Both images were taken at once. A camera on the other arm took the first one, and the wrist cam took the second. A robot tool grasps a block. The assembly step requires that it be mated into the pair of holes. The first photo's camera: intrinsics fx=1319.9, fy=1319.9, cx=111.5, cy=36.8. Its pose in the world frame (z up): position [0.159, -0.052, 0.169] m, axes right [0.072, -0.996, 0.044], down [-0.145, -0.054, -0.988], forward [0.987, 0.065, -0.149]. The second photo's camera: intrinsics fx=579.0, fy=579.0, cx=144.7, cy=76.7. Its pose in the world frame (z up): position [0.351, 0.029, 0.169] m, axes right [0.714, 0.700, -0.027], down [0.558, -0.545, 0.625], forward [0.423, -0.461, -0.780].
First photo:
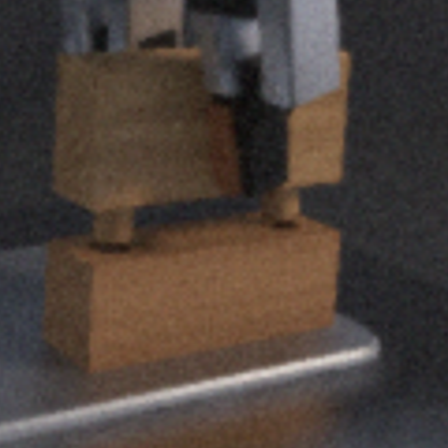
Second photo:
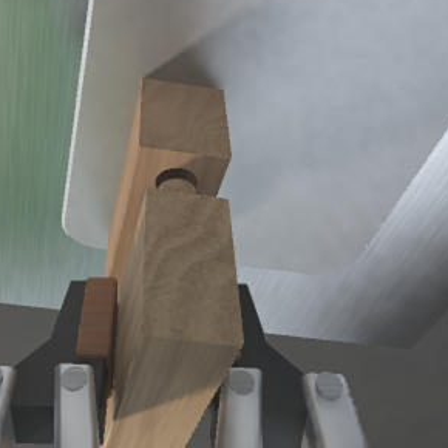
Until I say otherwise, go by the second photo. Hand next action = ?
It's lined up and straight, so push it straight in.
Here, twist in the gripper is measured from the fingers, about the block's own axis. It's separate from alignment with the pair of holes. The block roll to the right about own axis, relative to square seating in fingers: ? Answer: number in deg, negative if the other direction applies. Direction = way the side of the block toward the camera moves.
10
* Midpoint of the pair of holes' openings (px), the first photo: (197, 235)
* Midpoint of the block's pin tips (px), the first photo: (199, 228)
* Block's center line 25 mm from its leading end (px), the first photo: (205, 113)
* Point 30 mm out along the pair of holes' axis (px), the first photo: (205, 97)
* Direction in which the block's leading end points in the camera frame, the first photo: [-0.04, 0.99, 0.15]
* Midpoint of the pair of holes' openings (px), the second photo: (158, 241)
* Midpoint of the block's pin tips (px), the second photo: (158, 247)
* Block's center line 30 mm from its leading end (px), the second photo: (156, 378)
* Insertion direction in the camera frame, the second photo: [0.03, -0.63, 0.78]
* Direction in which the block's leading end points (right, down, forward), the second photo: [0.03, -0.63, 0.78]
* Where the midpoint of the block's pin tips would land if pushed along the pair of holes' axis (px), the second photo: (158, 242)
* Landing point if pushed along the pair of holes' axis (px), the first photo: (198, 234)
